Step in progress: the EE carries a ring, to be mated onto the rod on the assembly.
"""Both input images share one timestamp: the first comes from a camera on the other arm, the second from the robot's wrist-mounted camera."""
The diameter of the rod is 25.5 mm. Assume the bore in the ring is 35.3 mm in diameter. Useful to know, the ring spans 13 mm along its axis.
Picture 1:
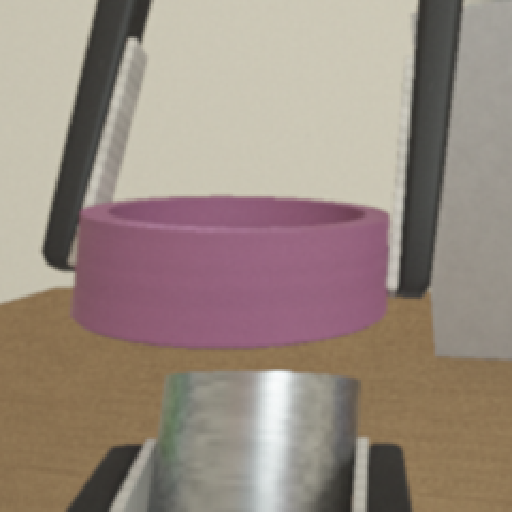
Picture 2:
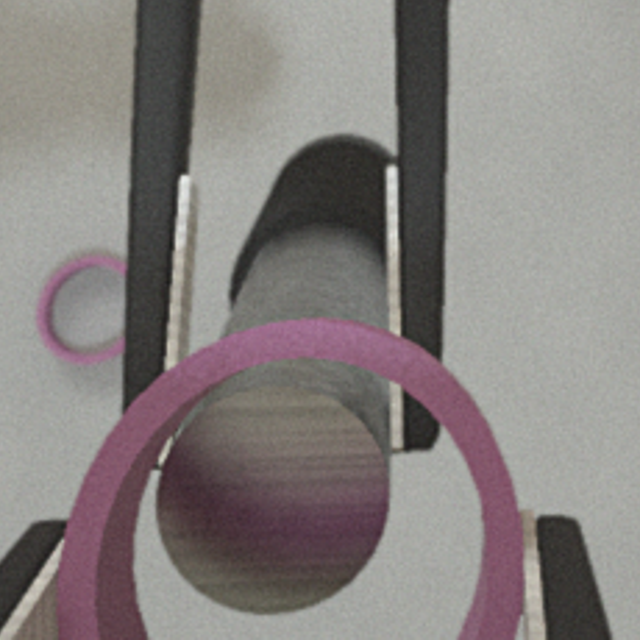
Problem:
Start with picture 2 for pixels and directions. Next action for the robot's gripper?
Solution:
Tilt the ring's rear end 5 degrees right and 19 degrees to the far side, pivoting on its leading end. Shift the ring 4.5 mm left. Then slide it straight on.
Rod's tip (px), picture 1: (264, 378)
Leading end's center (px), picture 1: (234, 306)
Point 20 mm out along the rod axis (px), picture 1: (277, 225)
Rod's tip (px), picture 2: (273, 500)
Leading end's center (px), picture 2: (310, 536)
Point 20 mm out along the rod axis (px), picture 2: (245, 622)
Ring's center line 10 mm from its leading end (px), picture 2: (297, 559)
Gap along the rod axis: 8.8 mm
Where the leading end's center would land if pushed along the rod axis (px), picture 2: (317, 489)
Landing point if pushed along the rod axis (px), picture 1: (226, 378)
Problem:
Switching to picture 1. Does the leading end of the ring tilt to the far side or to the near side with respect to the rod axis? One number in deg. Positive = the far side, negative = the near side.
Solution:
20
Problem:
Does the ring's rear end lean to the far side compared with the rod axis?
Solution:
No
